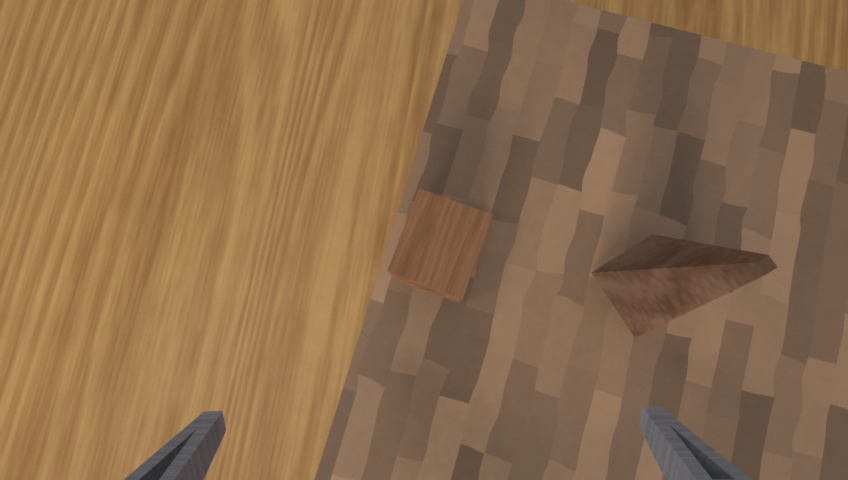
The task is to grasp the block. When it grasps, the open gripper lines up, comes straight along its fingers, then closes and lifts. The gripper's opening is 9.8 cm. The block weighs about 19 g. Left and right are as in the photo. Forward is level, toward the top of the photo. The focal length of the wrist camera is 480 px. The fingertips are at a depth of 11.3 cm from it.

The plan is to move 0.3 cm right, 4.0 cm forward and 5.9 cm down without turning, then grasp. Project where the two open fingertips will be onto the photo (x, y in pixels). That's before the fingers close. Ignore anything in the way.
(306, 275) and (571, 271)

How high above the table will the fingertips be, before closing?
2.6 cm

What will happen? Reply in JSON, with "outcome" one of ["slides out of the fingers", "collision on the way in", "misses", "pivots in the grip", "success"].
{"outcome": "success"}
